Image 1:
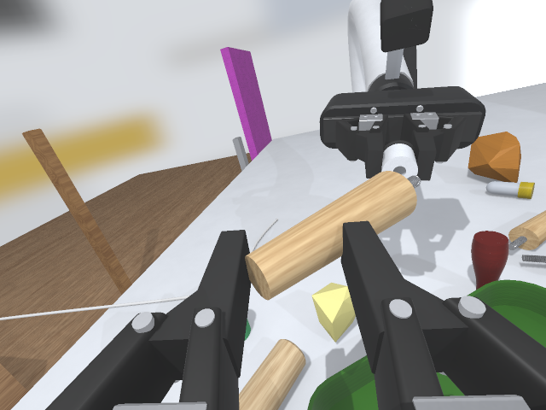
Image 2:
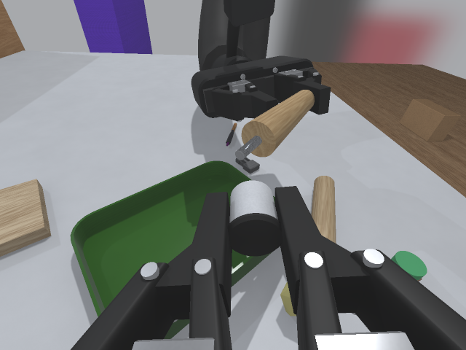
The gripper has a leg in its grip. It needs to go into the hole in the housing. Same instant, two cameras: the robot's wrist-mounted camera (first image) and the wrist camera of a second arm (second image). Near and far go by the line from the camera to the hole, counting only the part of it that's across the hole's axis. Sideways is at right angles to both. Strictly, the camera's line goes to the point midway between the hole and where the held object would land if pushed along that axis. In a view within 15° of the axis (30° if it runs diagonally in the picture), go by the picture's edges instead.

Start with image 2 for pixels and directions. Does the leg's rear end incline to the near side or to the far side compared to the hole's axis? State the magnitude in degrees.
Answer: 3.1 degrees to the near side
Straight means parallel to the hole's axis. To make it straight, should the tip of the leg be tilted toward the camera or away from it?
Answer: The tip should be tilted 3.1° toward the camera.
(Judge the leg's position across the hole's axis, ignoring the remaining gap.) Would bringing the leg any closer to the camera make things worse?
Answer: Yes
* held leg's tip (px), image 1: (415, 180)
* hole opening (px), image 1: (399, 171)
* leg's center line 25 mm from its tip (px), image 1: (384, 199)
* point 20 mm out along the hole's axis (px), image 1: (401, 188)
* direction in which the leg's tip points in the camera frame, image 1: [0.80, -0.38, 0.46]
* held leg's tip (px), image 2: (239, 155)
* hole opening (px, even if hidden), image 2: (251, 197)
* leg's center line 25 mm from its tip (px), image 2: (262, 136)
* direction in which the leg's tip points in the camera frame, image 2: [-0.58, 0.53, -0.62]
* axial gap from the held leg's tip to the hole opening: 26.2 mm
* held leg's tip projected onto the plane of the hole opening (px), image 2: (239, 184)
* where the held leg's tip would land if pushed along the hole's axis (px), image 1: (410, 159)
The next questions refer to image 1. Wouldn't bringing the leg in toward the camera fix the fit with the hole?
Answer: No
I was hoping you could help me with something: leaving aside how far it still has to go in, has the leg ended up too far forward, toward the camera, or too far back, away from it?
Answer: forward
